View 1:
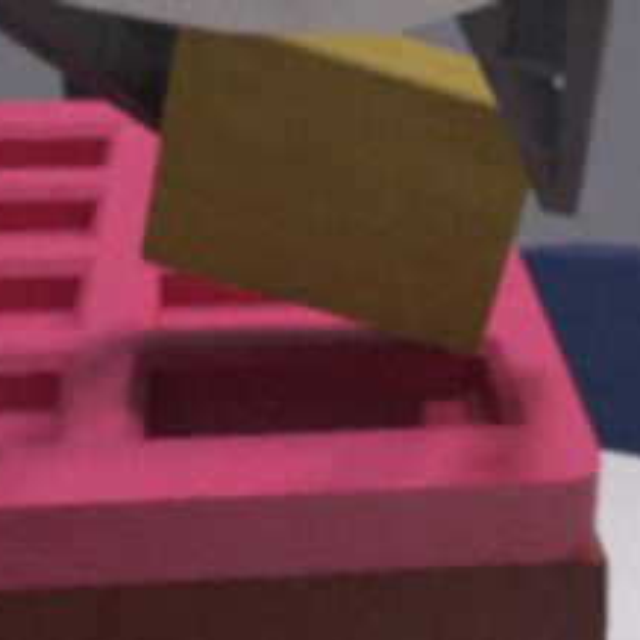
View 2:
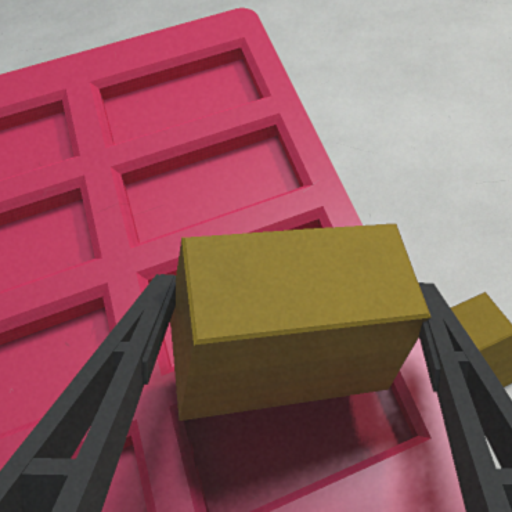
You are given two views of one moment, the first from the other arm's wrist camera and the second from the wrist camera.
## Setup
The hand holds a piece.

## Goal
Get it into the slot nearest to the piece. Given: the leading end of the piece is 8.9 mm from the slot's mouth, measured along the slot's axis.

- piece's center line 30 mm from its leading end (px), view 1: (375, 46)
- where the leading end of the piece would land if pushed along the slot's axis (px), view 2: (281, 371)
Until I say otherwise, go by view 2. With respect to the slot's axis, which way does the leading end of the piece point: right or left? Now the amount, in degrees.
left, 15 deg
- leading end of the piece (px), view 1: (319, 283)
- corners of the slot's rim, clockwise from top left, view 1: (147, 353), (486, 342), (511, 418), (140, 433)
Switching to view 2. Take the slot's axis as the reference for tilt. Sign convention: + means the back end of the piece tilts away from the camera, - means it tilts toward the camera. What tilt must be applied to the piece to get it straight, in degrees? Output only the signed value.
-3
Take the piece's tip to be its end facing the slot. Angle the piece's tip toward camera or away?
away
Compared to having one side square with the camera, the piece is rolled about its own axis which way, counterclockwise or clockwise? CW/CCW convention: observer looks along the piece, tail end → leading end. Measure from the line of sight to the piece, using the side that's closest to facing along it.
counterclockwise
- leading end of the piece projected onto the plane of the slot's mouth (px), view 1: (321, 348)
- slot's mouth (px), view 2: (297, 422)
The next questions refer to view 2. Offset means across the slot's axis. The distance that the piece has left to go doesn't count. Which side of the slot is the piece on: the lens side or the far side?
the far side
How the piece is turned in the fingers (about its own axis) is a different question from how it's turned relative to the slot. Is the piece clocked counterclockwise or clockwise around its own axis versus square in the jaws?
counterclockwise
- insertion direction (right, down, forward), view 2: [0.02, 0.66, 0.75]
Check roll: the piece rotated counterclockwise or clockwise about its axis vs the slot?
clockwise
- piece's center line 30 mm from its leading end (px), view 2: (306, 276)
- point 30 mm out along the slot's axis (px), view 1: (313, 144)
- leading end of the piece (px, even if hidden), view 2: (278, 355)
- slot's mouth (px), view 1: (323, 385)
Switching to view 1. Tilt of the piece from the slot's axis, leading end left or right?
left
